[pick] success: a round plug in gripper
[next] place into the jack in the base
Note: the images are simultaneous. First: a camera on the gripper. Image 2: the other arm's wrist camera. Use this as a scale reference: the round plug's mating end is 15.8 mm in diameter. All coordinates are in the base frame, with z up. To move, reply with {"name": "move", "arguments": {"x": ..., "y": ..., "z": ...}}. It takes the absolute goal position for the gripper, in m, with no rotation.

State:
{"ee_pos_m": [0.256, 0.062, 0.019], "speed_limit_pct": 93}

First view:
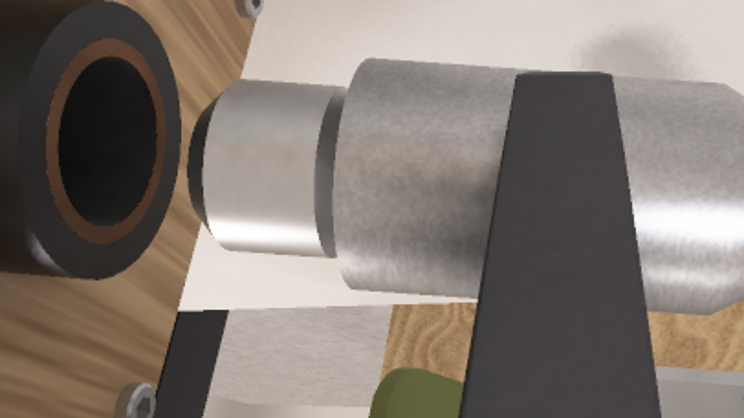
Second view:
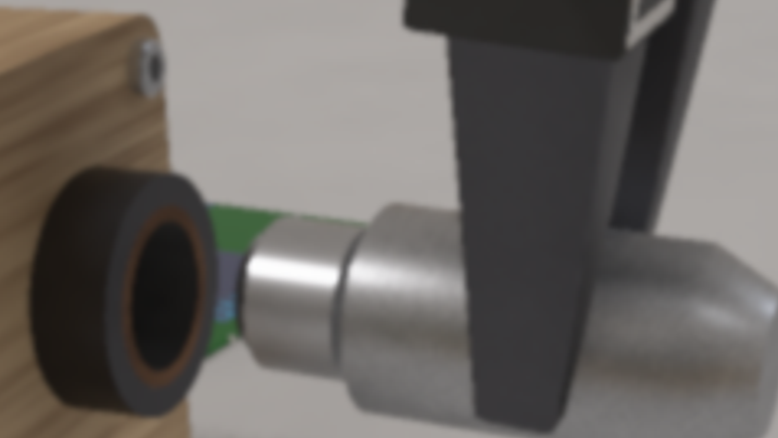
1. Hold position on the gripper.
{"name": "move", "arguments": {"x": 0.256, "y": 0.062, "z": 0.019}}
